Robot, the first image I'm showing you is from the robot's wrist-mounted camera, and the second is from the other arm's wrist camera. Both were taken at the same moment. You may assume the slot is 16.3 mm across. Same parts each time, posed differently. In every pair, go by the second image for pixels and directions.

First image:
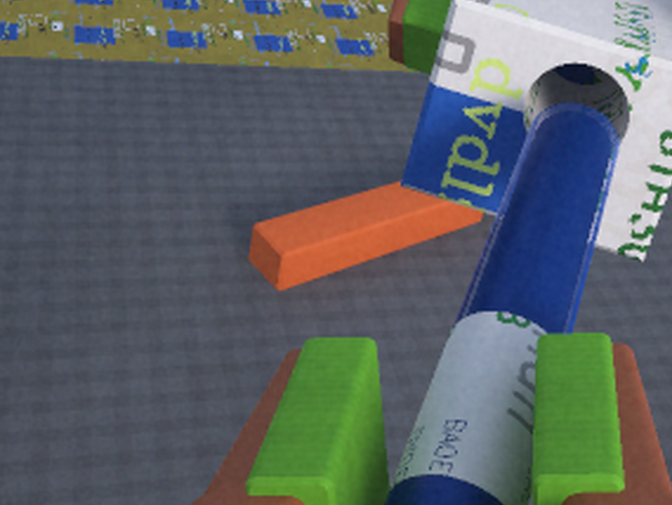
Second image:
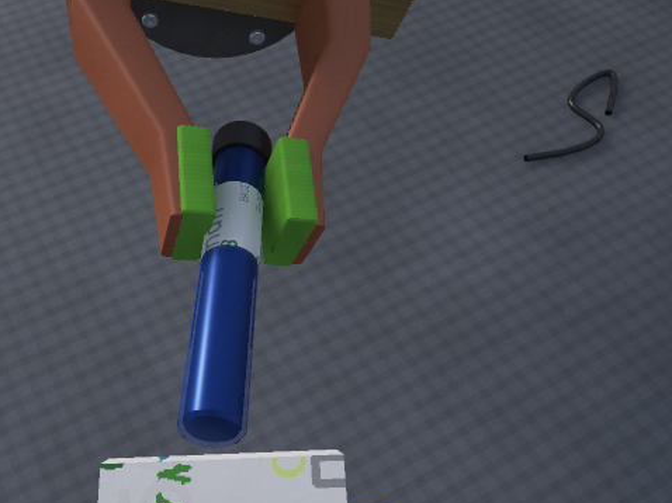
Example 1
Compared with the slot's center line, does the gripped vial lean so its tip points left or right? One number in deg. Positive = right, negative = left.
-5
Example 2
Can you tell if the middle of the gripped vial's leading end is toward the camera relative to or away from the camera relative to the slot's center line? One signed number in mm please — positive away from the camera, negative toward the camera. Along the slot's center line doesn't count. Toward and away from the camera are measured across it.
1.1
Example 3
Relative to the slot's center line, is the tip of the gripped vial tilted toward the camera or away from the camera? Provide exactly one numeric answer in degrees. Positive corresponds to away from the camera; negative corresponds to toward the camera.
-15
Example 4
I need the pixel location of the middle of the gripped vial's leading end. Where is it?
[211, 432]
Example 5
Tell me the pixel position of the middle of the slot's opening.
[213, 468]

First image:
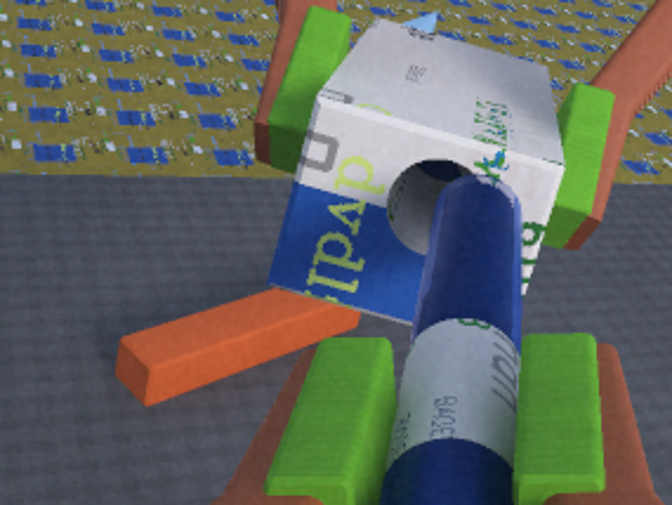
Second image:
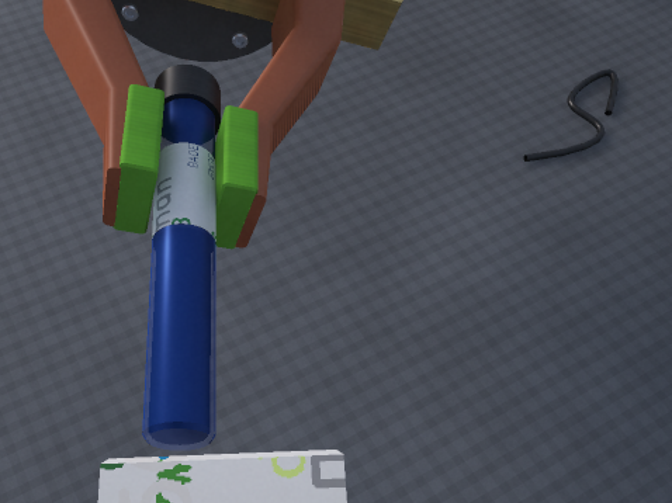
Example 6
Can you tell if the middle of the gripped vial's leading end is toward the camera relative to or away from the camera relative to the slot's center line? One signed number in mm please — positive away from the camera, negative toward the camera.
-1.9
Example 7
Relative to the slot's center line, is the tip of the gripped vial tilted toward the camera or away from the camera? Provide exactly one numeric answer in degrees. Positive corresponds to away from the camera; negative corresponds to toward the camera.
-5
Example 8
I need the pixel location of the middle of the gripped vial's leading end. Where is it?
[179, 440]
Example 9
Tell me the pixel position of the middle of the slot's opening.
[213, 468]

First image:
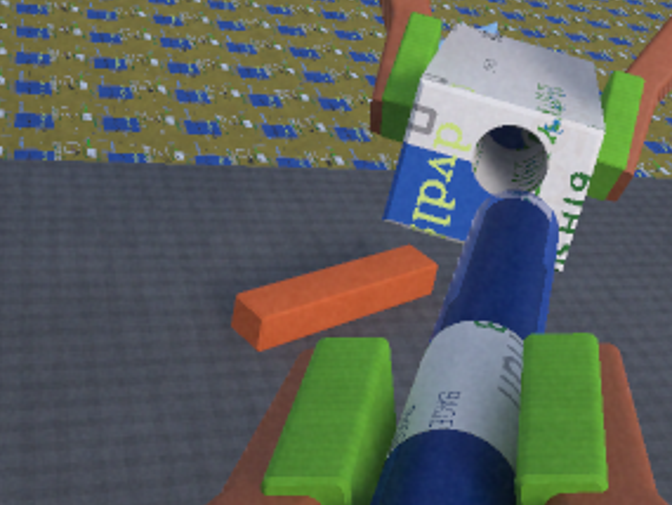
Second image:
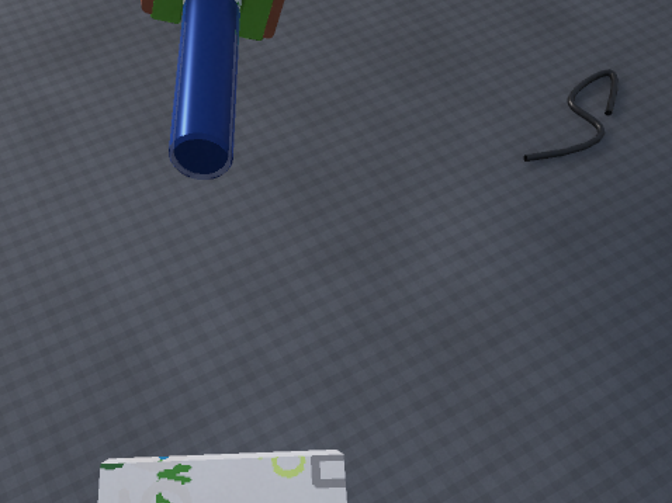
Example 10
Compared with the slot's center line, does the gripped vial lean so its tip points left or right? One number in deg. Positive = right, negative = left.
-3
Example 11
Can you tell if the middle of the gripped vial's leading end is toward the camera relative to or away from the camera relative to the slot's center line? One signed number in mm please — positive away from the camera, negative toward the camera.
-7.6
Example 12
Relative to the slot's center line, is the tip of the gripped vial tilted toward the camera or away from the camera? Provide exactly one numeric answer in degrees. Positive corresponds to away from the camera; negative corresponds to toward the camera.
-3
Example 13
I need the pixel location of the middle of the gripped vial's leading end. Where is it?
[200, 160]
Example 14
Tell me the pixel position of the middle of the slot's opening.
[213, 468]

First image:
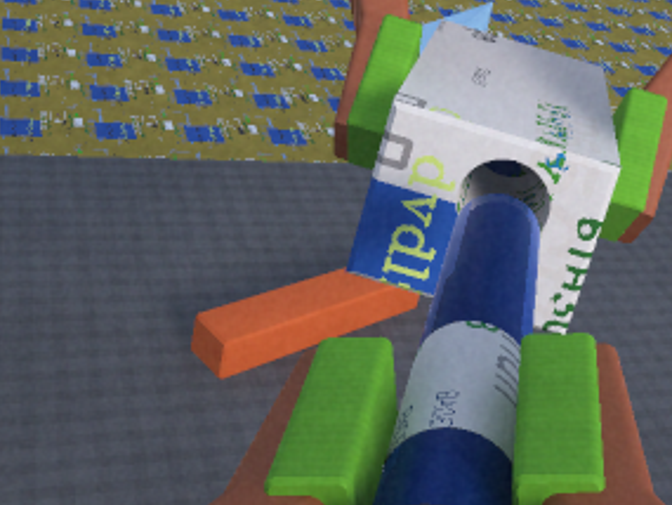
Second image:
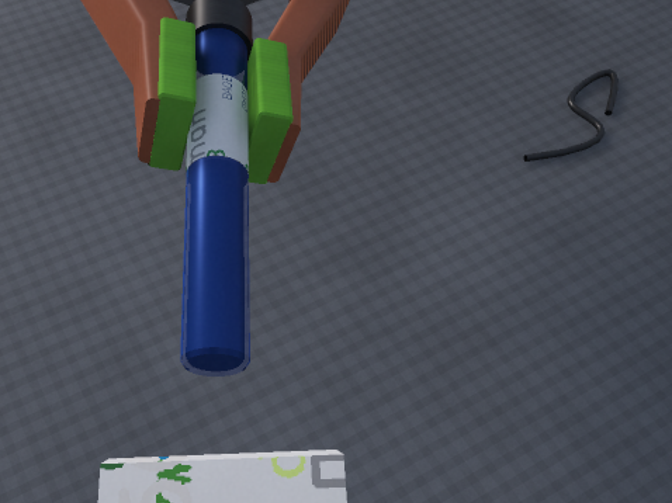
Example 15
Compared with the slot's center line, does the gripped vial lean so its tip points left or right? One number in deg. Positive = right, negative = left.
-1
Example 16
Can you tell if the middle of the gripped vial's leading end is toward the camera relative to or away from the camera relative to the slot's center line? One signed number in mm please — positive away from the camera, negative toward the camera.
-2.4
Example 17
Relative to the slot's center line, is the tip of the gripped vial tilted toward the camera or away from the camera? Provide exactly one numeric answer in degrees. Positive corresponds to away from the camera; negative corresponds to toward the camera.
-1
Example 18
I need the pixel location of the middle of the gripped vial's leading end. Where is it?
[215, 365]
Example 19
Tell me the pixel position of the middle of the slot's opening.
[213, 468]

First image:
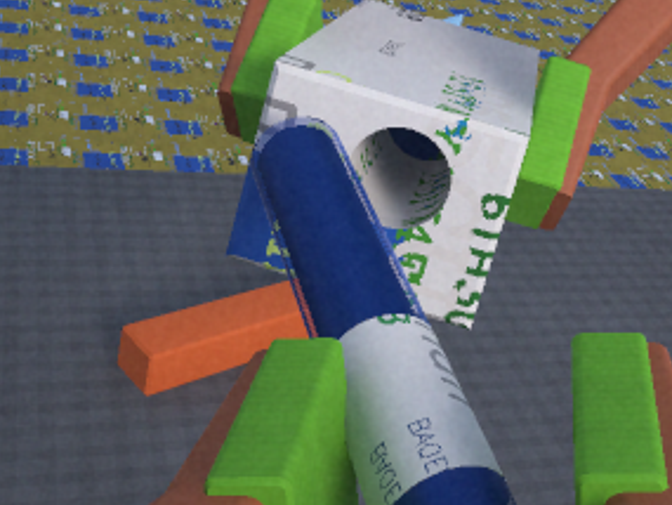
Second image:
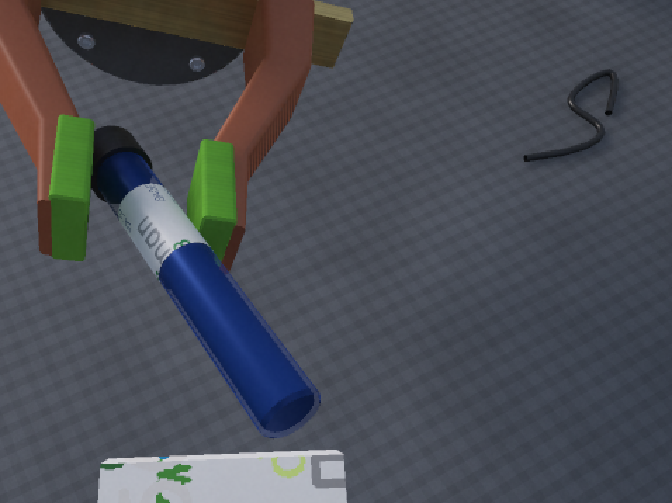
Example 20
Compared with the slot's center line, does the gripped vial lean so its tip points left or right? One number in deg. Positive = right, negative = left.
29
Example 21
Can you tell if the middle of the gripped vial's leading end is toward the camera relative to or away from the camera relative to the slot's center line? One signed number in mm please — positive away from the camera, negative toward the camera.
-3.0
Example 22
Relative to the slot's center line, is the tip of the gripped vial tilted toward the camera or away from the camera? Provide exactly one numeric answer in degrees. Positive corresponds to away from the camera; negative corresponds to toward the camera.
-15
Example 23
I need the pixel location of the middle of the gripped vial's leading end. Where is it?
[293, 417]
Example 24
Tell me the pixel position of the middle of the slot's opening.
[213, 468]

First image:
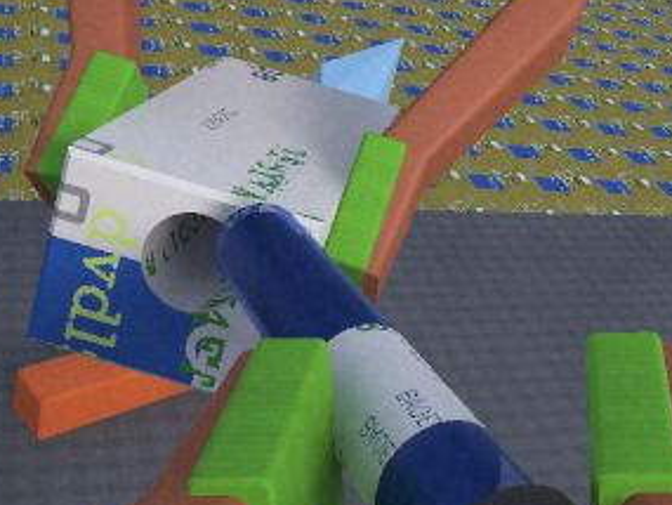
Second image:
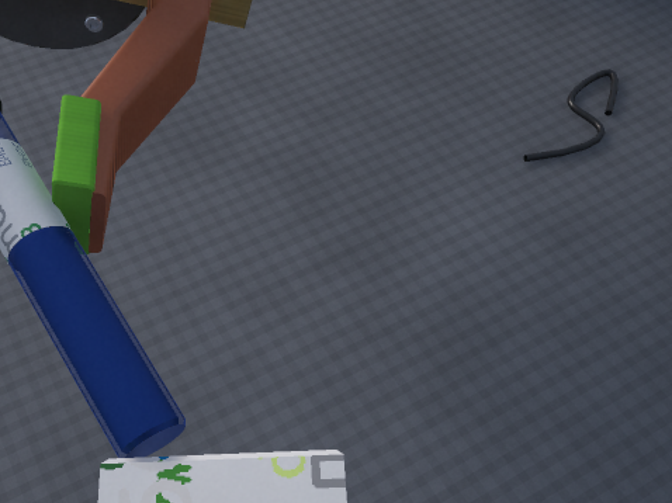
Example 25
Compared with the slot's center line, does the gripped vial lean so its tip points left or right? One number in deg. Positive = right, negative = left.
31
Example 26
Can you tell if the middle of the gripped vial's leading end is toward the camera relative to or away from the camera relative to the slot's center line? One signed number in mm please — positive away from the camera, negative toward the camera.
-5.7
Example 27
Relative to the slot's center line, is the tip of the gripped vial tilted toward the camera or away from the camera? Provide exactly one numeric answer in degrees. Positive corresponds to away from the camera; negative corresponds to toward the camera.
0
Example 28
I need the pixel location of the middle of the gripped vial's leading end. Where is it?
[155, 443]
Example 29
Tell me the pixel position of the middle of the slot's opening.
[213, 468]
